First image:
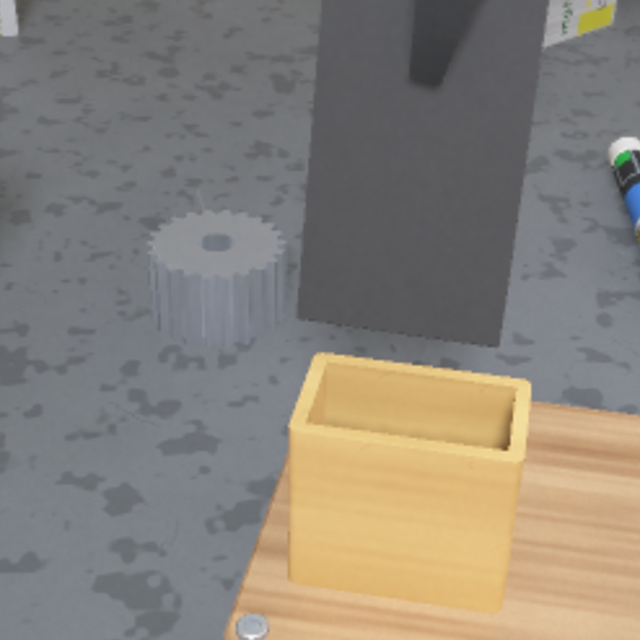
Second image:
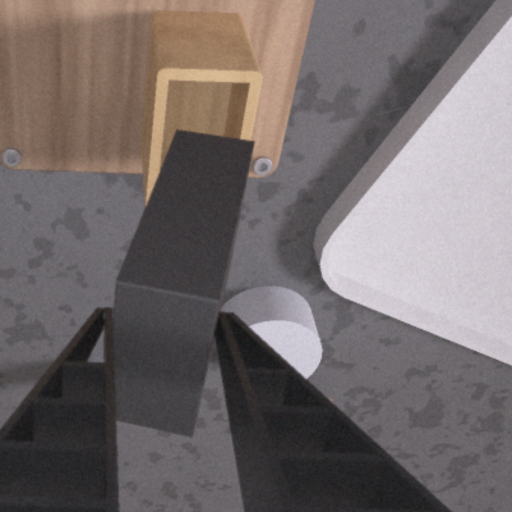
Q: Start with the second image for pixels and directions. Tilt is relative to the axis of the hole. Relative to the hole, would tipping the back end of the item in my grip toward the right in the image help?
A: Yes
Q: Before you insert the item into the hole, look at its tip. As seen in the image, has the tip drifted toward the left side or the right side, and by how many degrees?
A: The right side, 13 degrees
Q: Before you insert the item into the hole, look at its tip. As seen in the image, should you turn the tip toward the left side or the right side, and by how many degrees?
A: The left side, 13 degrees
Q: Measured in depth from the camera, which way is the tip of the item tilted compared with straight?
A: Away from the camera
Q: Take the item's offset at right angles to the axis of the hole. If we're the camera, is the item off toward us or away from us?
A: away from us
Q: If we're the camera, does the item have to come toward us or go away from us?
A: toward us
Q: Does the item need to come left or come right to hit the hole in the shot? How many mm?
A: Right, 0.8 mm
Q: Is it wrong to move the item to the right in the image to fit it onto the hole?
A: No
